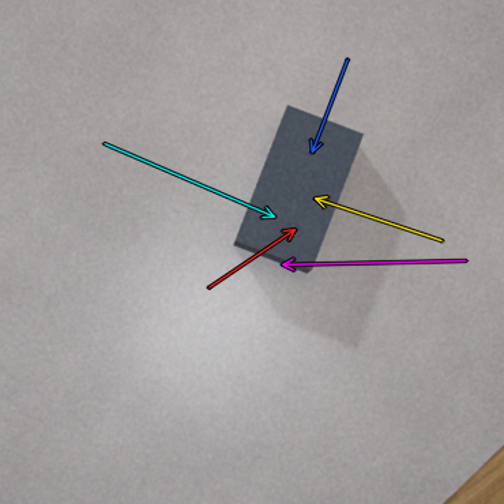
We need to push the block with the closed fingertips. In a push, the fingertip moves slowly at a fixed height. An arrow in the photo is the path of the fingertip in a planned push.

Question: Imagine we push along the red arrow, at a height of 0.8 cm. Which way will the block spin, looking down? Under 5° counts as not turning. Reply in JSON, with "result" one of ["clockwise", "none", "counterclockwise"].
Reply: {"result": "counterclockwise"}
